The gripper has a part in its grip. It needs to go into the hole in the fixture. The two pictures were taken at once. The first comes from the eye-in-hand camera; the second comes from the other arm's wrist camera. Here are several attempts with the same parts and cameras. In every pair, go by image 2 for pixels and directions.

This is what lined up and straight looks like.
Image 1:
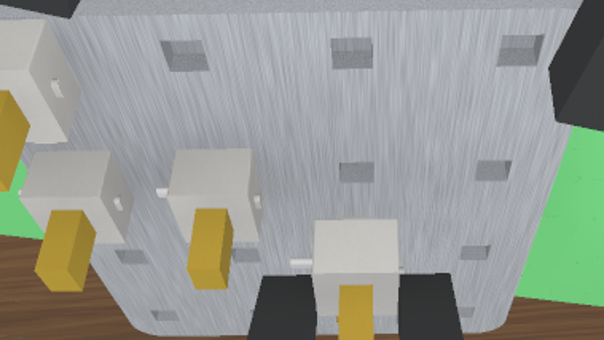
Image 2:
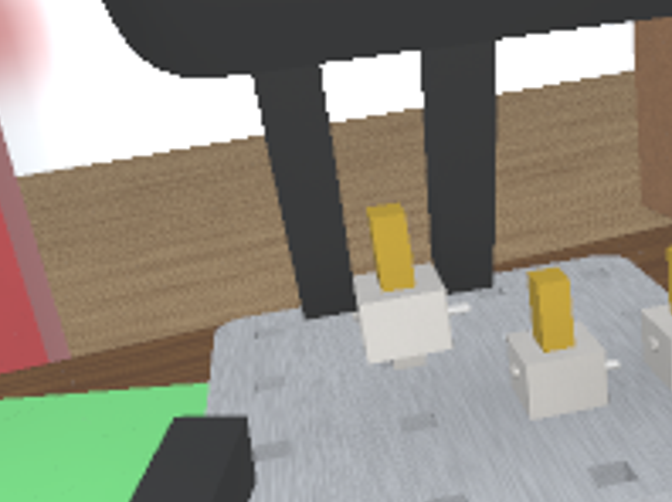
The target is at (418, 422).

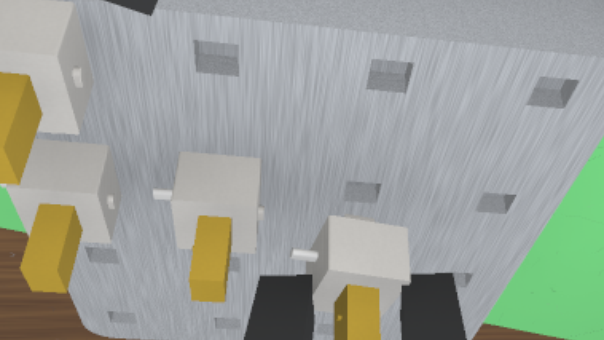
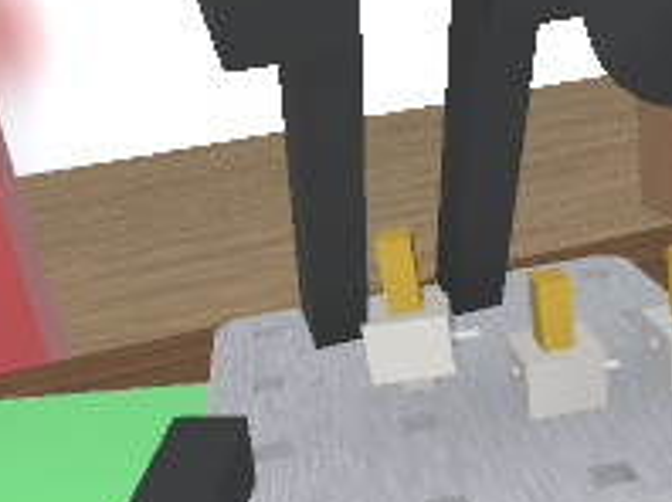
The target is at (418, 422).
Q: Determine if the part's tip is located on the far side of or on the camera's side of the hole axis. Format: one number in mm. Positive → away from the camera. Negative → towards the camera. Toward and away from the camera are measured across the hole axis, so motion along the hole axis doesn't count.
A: -0.5

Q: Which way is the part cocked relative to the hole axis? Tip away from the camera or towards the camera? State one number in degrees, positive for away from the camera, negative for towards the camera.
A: -1.8

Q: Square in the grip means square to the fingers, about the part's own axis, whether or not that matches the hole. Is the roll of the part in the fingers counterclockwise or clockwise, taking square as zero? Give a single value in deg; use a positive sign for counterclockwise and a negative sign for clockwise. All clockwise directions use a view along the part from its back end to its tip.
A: -19.7

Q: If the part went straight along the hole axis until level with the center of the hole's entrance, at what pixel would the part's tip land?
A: (426, 422)

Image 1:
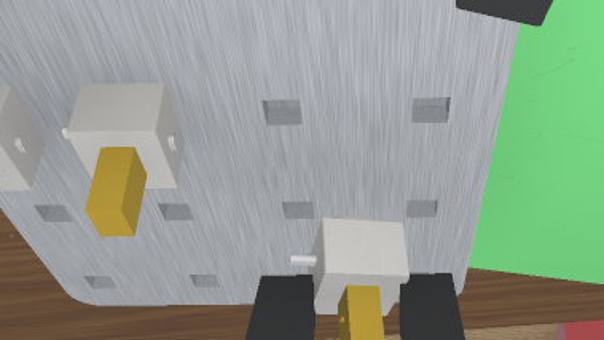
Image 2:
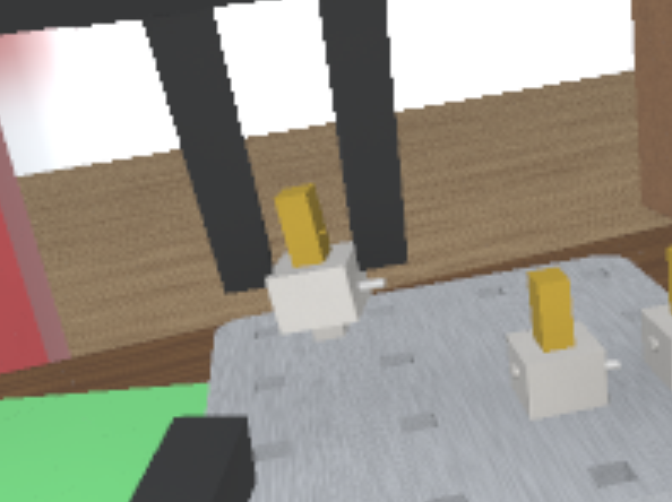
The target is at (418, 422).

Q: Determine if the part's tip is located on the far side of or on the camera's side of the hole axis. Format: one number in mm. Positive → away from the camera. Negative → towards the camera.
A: 17.6

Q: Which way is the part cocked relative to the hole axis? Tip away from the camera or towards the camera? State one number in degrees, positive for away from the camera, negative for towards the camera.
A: -1.4

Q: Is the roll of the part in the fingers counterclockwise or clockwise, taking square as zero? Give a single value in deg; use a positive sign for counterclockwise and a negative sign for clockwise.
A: -14.4

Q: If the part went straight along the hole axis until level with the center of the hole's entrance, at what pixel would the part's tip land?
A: (345, 401)

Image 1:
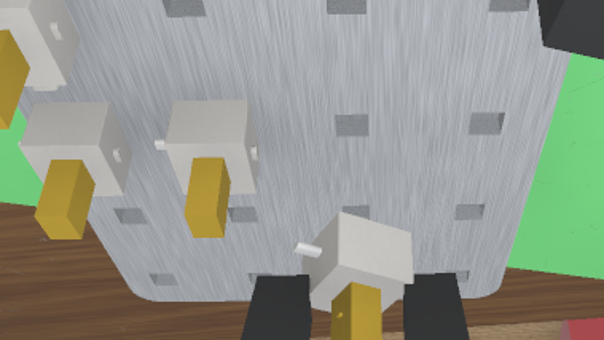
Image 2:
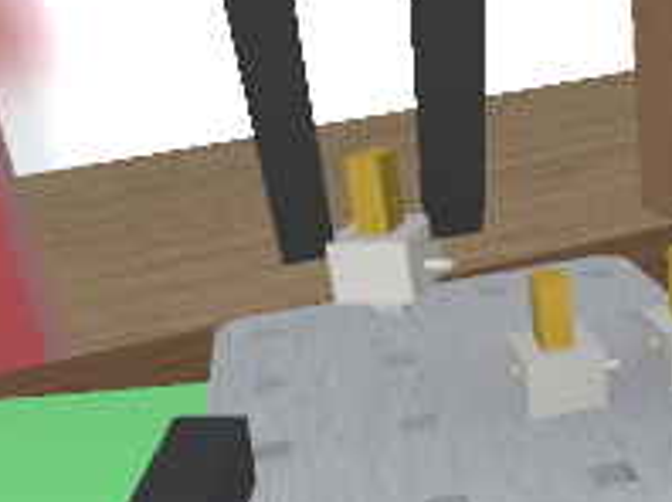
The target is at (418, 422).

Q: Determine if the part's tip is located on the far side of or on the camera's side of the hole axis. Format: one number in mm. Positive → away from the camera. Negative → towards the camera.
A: 4.5

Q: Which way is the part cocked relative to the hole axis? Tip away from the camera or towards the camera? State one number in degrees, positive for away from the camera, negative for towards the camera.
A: 1.0

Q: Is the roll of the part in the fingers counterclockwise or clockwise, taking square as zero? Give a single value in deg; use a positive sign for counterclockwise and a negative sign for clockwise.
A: -29.0

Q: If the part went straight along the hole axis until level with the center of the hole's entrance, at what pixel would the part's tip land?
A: (411, 414)

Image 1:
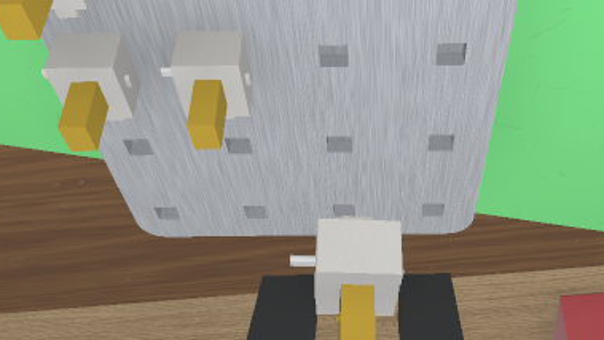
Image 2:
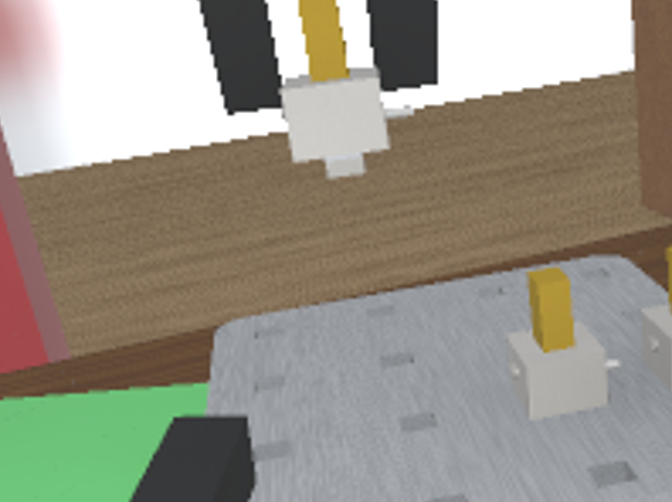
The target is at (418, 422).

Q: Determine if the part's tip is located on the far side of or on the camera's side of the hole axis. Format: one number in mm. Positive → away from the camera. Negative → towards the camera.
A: -4.0

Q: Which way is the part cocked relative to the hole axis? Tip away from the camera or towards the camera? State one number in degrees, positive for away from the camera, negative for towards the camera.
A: 0.0

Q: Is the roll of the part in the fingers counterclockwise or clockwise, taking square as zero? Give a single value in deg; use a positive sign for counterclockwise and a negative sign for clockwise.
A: -5.0

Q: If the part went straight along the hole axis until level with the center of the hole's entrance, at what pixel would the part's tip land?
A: (391, 434)

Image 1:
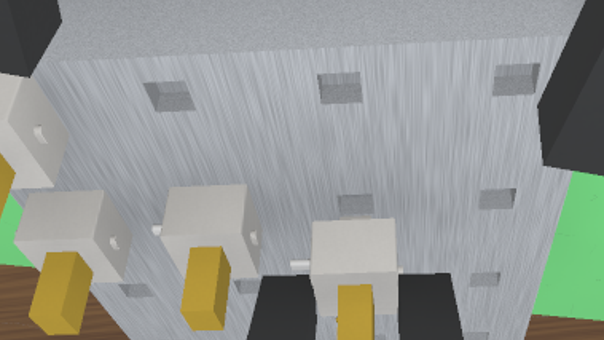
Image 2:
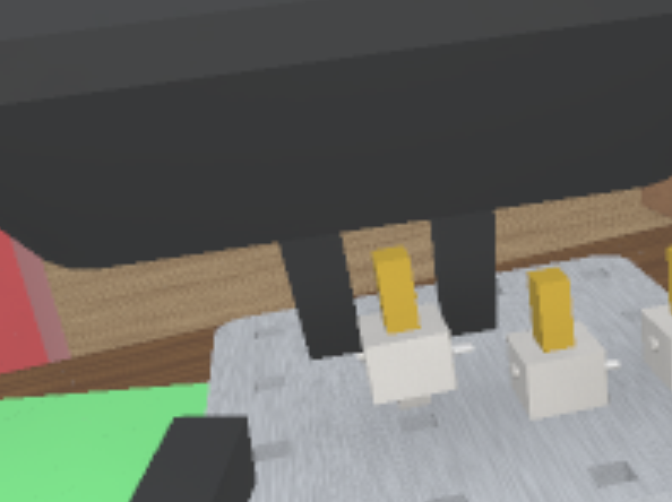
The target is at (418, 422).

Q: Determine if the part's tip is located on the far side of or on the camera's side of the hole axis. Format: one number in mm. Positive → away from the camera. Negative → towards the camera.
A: 0.0

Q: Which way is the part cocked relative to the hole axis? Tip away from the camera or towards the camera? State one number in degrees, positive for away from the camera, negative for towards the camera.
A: -0.2

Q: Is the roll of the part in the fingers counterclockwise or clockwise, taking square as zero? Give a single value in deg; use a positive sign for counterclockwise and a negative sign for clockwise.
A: 3.0

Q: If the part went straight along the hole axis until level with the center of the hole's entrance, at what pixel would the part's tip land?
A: (417, 422)
